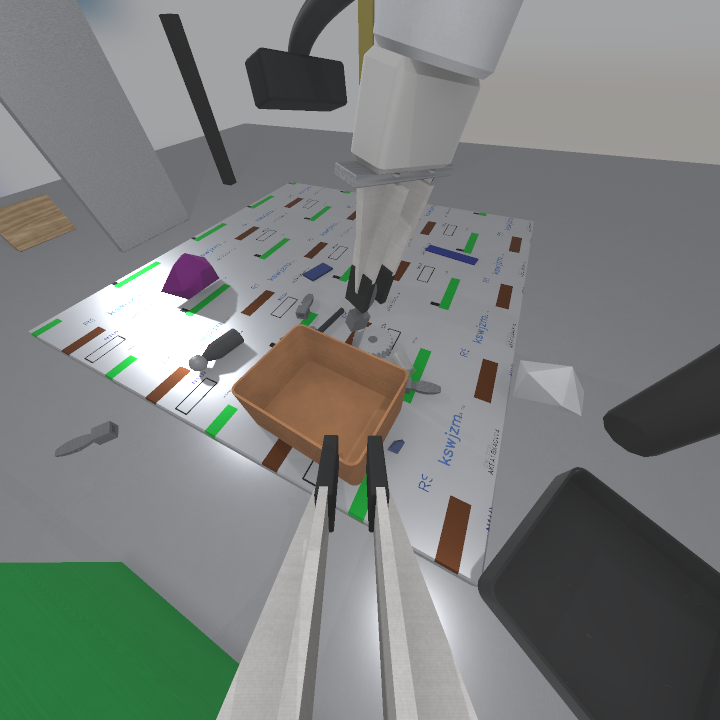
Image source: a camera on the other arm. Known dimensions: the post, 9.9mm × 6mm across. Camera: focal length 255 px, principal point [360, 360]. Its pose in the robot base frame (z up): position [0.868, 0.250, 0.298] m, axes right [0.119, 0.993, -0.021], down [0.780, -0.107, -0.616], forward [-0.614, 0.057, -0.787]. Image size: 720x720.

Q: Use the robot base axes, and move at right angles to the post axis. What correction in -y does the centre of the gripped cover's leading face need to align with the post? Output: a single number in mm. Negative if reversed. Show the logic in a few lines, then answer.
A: Move right ≈ 7.1 mm, along [0.31, 0.92, -0.23]
Move away from the camera ≈ 13.1 mm, along [-0.93, 0.35, 0.13]
y: 7.1 × 0.92 + 13.1 × 0.35 = 11.1 mm
Final answer: -11.1
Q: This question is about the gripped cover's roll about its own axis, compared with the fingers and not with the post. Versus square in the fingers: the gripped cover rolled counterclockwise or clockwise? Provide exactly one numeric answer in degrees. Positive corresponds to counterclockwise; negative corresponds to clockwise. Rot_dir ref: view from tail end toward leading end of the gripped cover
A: -12
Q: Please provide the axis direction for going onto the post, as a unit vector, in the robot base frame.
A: [-0.20, -0.17, -0.96]
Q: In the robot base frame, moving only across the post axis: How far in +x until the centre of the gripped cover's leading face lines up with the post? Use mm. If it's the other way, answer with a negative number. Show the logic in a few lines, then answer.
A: Move right ≈ 7.1 mm, along [0.31, 0.92, -0.23]
Move away from the camera ≈ 13.1 mm, along [-0.93, 0.35, 0.13]
x: 7.1 × 0.31 + 13.1 × -0.93 = -10.0 mm
Final answer: -10.0
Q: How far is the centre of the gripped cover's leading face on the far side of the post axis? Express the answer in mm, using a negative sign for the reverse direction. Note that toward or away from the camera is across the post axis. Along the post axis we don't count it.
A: -13.1
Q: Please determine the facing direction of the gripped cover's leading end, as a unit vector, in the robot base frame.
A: [-0.14, -0.28, -0.95]
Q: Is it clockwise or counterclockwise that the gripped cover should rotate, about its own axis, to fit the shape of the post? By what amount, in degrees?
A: counterclockwise, 18°
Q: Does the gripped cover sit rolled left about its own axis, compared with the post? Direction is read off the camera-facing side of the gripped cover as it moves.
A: yes
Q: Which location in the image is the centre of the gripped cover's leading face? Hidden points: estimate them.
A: [355, 325]
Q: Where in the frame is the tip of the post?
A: [360, 328]
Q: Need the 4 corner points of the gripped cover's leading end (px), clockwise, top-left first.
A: [344, 321], [359, 318], [365, 328], [351, 332]
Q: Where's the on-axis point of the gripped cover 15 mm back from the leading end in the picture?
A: [359, 315]
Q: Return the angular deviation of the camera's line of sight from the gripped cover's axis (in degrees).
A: 42°
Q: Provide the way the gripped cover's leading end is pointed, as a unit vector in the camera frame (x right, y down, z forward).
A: [-0.27, 0.51, 0.82]
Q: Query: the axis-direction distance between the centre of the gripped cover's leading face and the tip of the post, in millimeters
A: 20.7 mm
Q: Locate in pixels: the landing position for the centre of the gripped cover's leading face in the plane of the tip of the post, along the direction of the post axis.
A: [352, 335]
